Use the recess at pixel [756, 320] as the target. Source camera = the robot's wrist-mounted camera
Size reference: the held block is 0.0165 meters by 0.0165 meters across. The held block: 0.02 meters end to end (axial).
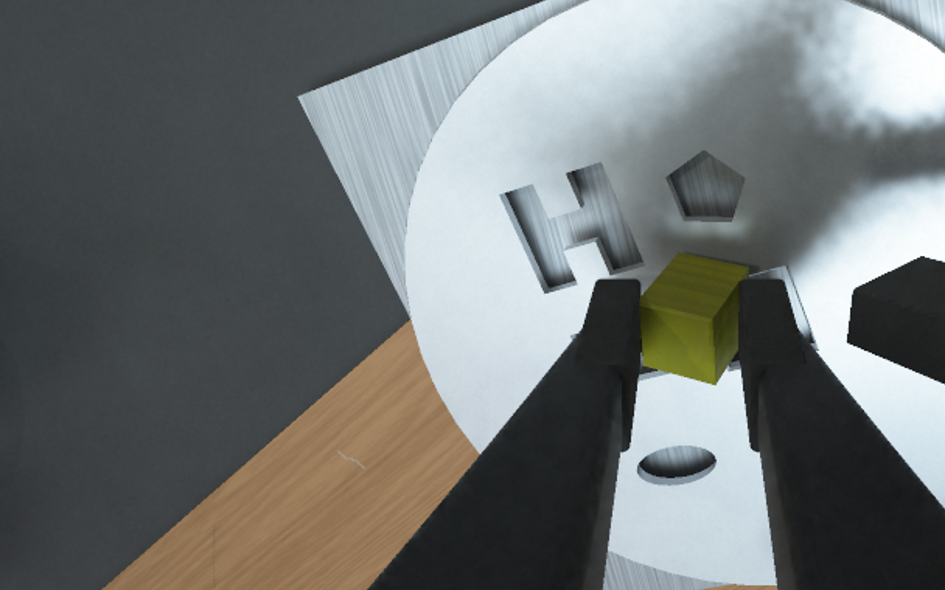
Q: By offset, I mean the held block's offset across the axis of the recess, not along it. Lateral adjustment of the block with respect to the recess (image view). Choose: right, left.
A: Right

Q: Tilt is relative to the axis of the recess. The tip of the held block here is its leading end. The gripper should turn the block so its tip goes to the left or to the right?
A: So the tip goes to the left.

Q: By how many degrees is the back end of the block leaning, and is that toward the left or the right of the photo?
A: 13°, toward the left.

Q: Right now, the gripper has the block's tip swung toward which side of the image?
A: Right

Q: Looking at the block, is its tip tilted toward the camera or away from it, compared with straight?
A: toward

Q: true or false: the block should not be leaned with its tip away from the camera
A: false

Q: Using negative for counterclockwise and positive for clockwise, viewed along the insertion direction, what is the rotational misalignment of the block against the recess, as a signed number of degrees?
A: +21°

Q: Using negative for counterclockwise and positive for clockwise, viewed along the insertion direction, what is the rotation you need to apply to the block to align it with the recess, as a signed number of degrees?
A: -21°

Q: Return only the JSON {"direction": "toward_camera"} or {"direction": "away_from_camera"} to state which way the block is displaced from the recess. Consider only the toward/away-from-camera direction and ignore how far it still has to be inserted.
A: {"direction": "toward_camera"}

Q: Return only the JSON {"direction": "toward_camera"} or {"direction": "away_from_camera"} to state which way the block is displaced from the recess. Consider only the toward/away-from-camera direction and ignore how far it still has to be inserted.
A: {"direction": "toward_camera"}

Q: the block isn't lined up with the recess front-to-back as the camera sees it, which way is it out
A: forward, toward the camera
